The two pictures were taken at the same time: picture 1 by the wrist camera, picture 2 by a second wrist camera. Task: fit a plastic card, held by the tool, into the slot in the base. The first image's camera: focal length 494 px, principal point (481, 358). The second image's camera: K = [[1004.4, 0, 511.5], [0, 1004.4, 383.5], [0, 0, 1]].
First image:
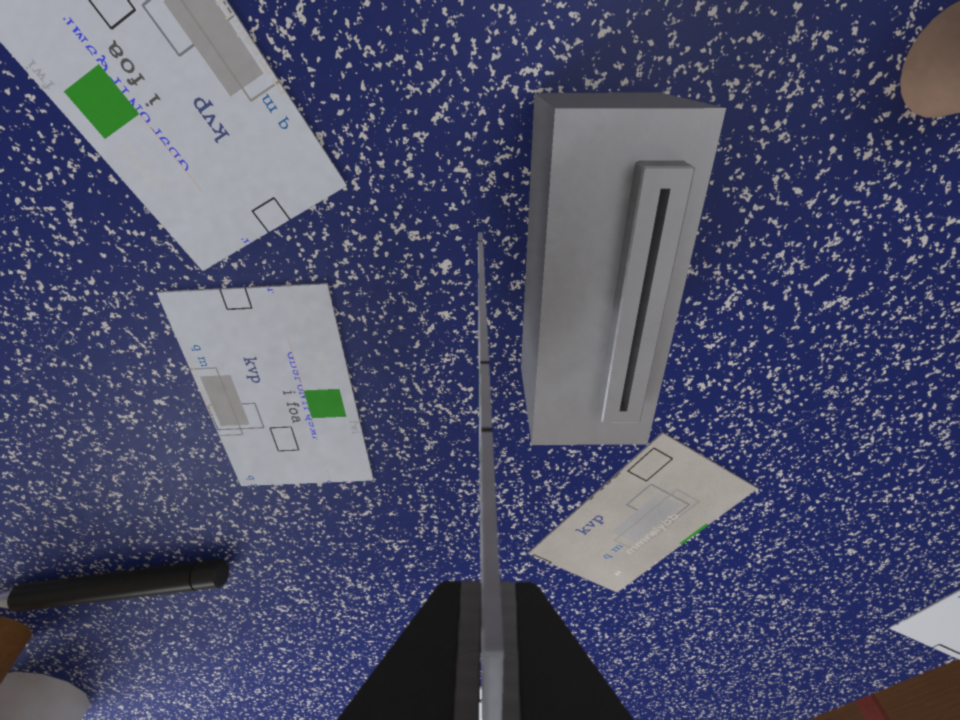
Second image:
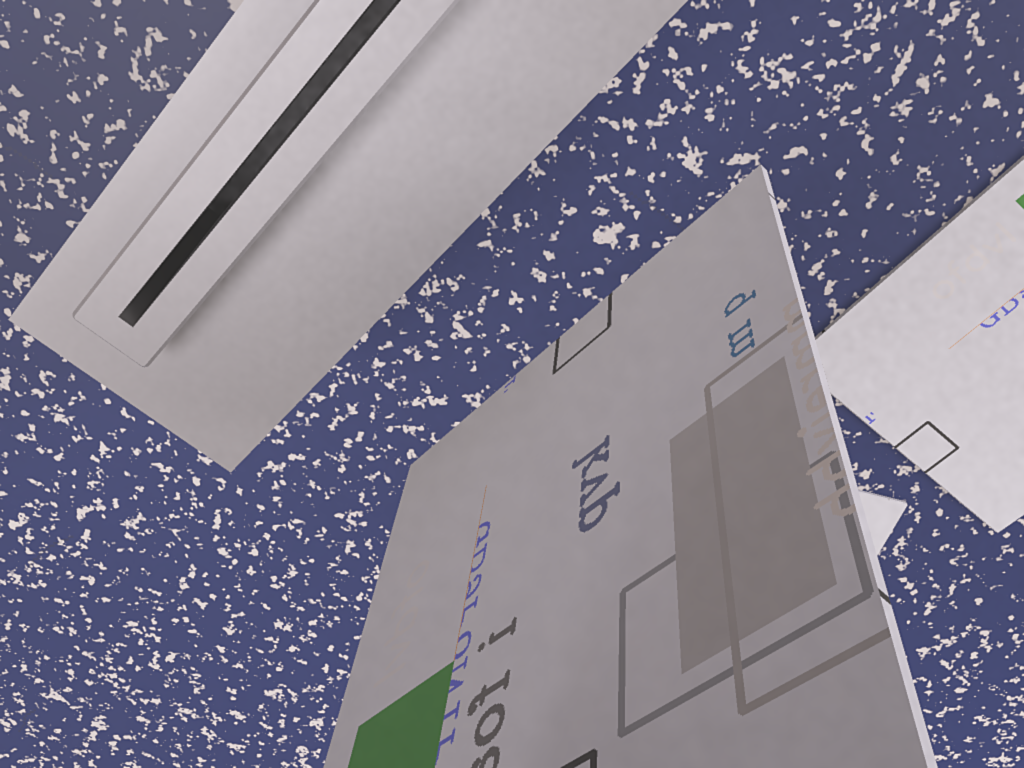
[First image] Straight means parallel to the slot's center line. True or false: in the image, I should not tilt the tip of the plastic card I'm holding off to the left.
True
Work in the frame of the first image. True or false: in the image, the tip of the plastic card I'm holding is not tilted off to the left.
False
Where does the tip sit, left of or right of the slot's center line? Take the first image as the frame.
left
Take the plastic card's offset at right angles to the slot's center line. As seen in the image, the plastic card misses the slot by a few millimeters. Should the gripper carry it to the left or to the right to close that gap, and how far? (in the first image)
To the right, 36.8 mm
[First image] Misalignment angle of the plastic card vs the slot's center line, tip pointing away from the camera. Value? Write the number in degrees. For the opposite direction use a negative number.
+4
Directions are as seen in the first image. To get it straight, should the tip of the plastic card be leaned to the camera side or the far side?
Lean it 4° to the camera side.
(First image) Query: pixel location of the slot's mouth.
(641, 314)
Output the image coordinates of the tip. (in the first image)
(480, 351)
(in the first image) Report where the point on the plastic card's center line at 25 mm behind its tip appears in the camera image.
(481, 413)
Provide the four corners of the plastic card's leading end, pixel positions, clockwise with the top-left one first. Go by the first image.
(478, 239), (482, 239), (482, 443), (479, 443)
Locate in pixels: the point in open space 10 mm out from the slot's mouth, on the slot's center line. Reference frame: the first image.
(655, 336)
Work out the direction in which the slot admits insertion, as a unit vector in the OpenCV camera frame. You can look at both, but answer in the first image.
[-0.01, -0.53, 0.85]
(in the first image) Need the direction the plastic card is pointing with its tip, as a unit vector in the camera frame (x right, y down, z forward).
[-0.01, -0.46, 0.89]
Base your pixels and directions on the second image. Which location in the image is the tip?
(568, 333)
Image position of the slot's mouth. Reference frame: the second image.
(264, 150)
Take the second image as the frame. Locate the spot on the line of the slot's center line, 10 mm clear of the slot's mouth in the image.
(238, 184)
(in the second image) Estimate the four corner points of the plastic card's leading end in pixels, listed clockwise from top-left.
(418, 458), (749, 173), (755, 179), (423, 462)
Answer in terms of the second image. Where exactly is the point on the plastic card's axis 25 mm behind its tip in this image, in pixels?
(553, 480)
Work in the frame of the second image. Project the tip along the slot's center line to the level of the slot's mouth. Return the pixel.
(568, 320)
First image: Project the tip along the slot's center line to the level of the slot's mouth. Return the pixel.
(480, 344)
